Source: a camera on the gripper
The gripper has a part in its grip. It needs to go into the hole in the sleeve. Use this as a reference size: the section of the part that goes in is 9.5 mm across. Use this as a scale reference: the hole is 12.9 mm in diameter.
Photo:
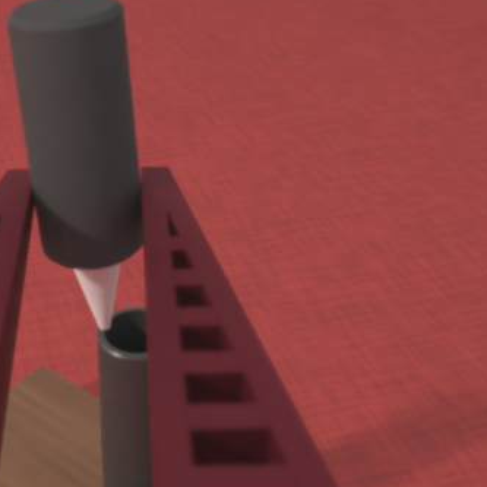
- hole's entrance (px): (138, 331)
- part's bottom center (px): (104, 326)
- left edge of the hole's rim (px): (104, 332)
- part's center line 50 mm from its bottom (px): (68, 45)
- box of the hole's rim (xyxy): [104, 310, 172, 353]
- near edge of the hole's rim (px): (139, 353)
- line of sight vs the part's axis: 55°
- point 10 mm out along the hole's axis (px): (137, 287)
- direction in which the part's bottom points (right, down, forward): [0.10, 0.89, 0.44]
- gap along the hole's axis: 1.08 cm
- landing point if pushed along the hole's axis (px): (106, 375)
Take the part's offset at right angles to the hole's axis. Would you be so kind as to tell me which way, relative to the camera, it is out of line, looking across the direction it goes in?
Toward the camera
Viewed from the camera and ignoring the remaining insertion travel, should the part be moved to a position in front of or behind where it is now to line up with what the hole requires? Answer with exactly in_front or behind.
behind
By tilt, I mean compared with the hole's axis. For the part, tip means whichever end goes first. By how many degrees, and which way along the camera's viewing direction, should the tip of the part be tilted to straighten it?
3° away from the camera
